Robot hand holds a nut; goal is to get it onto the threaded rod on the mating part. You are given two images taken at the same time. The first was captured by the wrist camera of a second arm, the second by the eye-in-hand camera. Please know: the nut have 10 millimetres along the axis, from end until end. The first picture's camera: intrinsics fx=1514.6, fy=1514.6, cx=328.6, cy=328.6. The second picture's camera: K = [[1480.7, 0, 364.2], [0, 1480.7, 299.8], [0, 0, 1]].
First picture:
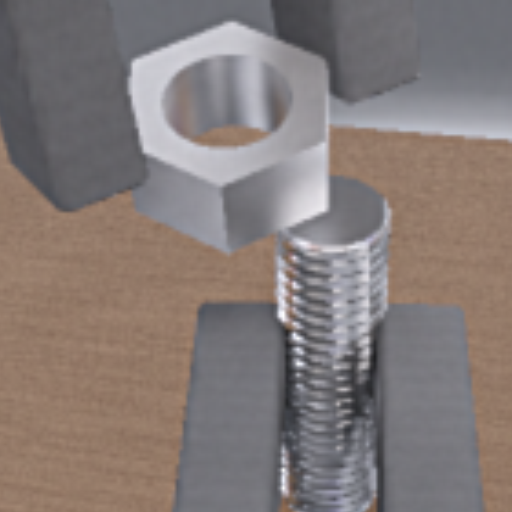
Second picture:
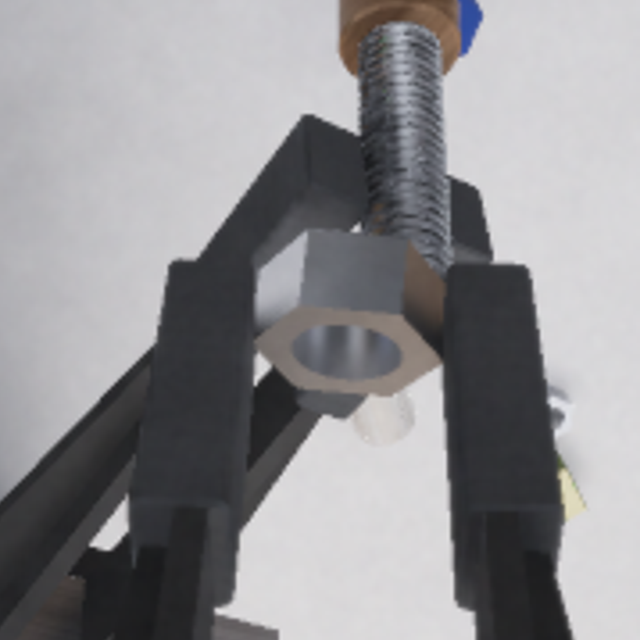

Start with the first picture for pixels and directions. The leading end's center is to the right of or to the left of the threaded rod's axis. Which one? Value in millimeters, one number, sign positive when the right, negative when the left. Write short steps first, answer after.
Leading end at [233, 171], threaded rod at [332, 210]
Gap along the axis ≈ 1.6 mm
Pushed straight on, it lands at [234, 182]
Its miss has a component of 97.6 px to the left
Scale that way ≈ 9.8 px/mm
Offset = 97.6 / 9.8 = 10.0 mm
Answer: -10.0

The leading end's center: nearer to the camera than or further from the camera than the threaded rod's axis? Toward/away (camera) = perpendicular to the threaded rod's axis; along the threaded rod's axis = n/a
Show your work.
The first picture: leading end at [233, 171], threaded rod at [332, 210]
The second picture: leading end at [354, 277], threaded rod at [406, 312]
Let g be the gap along the axis, d the offset away from the first picture's camera, and s the offset to the right in the first picture
s ≈ -10.0 mm
In the first picture it looks 3.9 mm out along the axis: 0.74 g + 0.67 d + 0.03 s = 3.9
In the second picture it looks -4.2 mm out along the axis: 0.8 g - 0.5 d + 0.32 s = -4.2
Solving: g = 1.6 mm, d = 4.5 mm
Answer: Further

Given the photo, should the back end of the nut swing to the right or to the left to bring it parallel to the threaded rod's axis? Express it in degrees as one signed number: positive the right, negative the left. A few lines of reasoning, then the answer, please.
Leading end at [233, 171]
10 mm back along its center line: [226, 101]
If it were straight, that would be at [229, 92]
The difference has a component of 2.9 px to the left
At about 10.3 px/mm, that's 2.9 / 10.3 = 0.3 mm
Its back end leans asin(0.3 / 10) = 2° that way, so its leading end points to the right
Answer: +2

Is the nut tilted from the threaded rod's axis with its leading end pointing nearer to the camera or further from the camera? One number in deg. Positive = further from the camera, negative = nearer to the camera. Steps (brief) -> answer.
Leading end at [233, 171]
10 mm back along its center line: [226, 101]
If it were straight, that would be at [229, 92]
The difference has a component of 8.3 px nearer to the camera
At about 6.36 px/mm, that's 8.3 / 6.36 = 1.3 mm
Its back end leans asin(1.3 / 10) = 7° that way, so its leading end points further from the camera
Answer: +7
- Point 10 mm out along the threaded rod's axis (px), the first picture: [333, 133]
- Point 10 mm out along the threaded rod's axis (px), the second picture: [408, 380]
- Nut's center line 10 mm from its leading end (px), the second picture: [346, 351]
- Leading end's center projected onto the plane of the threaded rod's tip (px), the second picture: [354, 266]
